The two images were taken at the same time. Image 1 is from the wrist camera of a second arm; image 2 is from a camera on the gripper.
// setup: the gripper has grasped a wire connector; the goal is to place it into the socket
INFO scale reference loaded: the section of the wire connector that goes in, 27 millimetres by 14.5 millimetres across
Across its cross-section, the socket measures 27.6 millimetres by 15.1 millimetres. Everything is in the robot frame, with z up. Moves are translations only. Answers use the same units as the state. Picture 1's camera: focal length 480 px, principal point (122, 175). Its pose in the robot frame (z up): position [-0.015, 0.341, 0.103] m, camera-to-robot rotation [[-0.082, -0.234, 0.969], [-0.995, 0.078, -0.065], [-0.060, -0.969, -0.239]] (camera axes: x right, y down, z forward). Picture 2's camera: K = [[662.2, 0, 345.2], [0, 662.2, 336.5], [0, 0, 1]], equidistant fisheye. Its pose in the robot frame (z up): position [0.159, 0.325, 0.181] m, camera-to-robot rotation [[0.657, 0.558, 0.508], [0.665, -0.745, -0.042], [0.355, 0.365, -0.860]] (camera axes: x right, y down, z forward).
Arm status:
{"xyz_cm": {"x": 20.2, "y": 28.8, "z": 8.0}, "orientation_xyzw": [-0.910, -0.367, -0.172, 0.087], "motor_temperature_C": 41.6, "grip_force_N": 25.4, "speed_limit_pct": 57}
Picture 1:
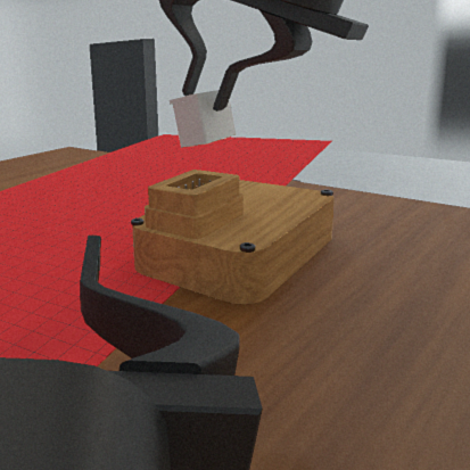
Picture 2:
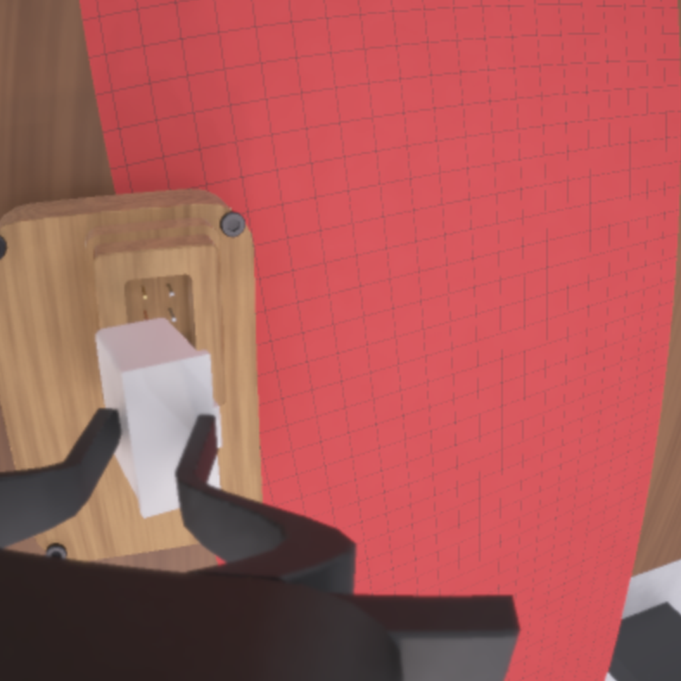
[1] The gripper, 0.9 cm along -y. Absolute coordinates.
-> {"x": 20.2, "y": 27.9, "z": 8.0}
